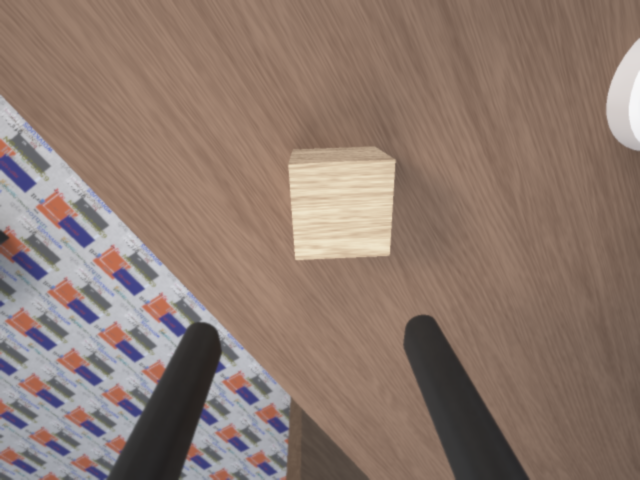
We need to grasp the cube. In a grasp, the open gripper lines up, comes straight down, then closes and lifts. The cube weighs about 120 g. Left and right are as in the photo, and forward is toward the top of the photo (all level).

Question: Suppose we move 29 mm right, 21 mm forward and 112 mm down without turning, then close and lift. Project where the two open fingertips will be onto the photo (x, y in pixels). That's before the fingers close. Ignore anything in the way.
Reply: (301, 200) and (402, 198)

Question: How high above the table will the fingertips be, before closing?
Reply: 25 mm

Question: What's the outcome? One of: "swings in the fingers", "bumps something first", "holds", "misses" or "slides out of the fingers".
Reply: bumps something first
